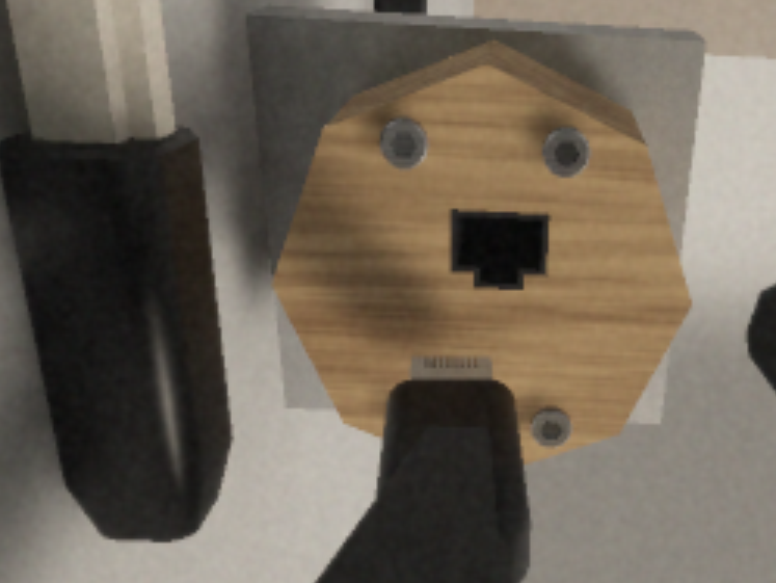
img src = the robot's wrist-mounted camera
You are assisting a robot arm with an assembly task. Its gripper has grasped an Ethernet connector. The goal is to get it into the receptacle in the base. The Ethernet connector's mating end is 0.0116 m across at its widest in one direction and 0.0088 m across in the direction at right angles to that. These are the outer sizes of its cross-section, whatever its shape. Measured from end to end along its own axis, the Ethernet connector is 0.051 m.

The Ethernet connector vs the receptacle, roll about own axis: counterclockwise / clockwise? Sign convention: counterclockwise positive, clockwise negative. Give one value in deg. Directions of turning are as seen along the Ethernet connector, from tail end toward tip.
1.1
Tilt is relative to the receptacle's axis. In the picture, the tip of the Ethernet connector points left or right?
left
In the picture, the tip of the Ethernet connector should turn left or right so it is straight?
right
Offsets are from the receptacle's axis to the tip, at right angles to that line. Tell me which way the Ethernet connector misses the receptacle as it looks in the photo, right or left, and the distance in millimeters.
Left, 3.9 millimeters
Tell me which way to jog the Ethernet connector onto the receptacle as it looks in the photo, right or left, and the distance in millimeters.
Right, 3.9 millimeters
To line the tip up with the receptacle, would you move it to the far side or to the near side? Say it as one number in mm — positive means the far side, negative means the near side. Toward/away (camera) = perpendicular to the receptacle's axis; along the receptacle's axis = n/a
-19.2
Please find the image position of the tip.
(451, 377)
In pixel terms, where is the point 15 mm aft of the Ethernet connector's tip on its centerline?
(452, 422)
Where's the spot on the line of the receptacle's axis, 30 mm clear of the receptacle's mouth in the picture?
(491, 317)
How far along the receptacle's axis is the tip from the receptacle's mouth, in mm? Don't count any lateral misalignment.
5.7 mm
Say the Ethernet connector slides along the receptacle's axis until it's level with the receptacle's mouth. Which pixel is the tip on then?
(454, 362)
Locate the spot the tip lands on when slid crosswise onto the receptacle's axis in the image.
(498, 255)
